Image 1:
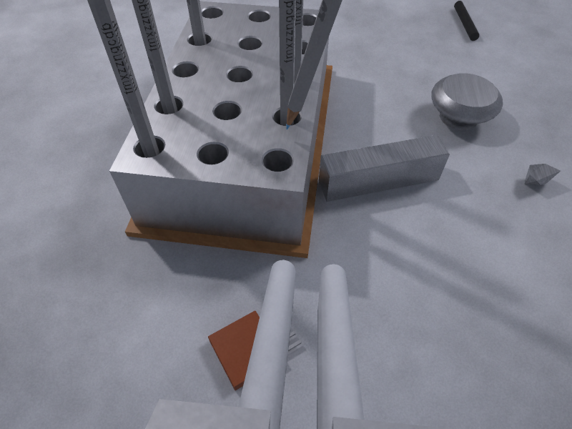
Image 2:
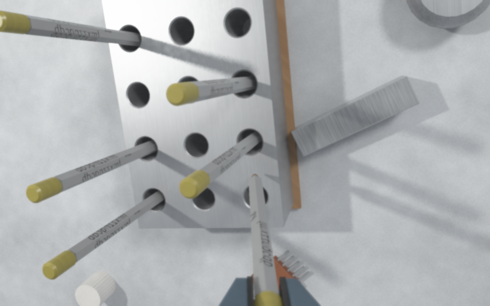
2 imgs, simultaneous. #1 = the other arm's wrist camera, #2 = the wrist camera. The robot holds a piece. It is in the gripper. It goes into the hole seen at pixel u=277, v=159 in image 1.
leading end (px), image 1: (286, 129)
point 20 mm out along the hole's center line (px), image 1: (277, 128)
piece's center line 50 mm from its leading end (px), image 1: (316, 44)
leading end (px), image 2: (254, 173)
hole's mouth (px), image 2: (255, 197)
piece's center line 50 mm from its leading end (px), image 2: (257, 207)
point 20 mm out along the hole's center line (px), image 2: (247, 208)
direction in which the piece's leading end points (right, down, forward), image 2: [-0.01, -0.24, 0.97]
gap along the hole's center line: 5.9 mm
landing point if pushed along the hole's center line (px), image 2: (256, 170)
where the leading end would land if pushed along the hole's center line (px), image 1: (286, 137)
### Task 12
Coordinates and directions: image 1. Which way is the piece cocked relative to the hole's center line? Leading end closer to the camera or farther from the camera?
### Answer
farther
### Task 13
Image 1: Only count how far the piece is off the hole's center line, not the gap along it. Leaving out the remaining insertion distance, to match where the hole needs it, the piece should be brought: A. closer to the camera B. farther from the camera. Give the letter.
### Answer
A
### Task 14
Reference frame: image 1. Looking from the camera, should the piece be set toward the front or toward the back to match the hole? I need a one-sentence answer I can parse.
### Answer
It should be set toward the front.
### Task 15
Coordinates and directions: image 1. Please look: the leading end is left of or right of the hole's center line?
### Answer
right
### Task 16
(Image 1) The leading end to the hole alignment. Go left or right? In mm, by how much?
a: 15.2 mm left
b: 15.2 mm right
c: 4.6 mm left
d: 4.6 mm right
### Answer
c
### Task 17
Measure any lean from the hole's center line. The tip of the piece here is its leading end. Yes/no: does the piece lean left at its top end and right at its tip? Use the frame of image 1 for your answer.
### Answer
no
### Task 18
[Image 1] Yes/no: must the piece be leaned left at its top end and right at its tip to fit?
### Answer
yes
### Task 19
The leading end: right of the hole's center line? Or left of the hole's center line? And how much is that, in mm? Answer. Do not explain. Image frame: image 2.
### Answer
right, 0.6 mm
